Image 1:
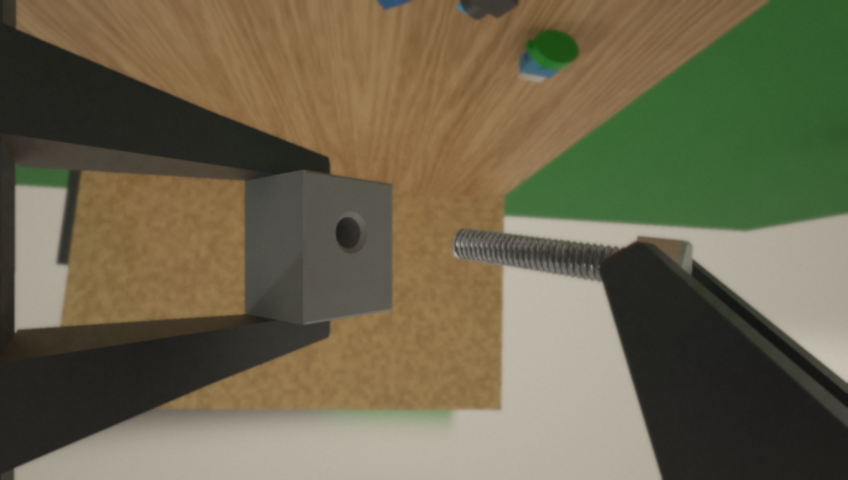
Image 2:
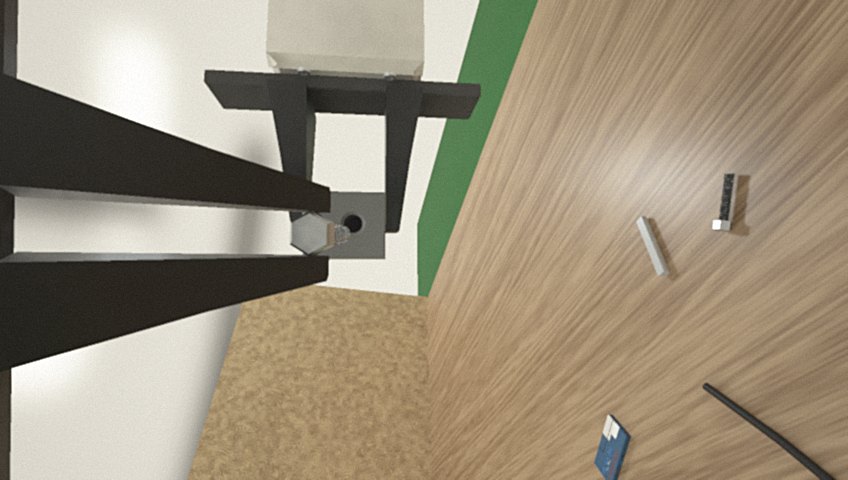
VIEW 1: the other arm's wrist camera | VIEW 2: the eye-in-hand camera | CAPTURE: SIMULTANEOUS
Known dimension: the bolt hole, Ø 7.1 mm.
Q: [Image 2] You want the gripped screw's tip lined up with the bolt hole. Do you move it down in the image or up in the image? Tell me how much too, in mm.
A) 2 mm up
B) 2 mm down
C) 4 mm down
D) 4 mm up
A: D
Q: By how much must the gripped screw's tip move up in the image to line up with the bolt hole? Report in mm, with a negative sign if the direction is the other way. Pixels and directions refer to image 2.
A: 4
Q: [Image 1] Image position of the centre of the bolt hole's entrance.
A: (351, 232)
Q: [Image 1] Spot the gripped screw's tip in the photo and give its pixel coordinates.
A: (460, 243)
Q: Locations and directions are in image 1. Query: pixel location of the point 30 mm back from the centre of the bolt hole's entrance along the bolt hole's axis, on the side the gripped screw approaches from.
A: (463, 228)
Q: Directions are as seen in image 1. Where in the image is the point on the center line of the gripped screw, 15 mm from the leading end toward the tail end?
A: (533, 253)
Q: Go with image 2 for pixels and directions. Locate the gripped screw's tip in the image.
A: (341, 234)
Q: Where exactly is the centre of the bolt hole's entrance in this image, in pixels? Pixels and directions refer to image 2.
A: (353, 223)
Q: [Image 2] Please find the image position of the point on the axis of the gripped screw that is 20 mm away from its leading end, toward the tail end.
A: (326, 234)
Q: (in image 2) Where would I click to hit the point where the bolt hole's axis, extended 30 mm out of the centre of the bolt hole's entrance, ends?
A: (348, 221)
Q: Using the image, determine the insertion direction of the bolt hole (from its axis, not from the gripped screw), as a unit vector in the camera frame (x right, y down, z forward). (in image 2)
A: [-0.12, -0.02, 0.99]
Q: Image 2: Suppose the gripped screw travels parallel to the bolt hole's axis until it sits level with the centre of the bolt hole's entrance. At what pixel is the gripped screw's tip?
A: (346, 234)
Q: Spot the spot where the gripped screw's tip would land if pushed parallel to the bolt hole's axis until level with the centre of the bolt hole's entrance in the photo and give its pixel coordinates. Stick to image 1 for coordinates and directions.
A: (365, 243)
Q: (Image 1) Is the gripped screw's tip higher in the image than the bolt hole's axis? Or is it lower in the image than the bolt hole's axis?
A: Lower
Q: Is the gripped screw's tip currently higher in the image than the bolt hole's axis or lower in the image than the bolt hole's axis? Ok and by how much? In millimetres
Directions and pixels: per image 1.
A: 3 mm lower
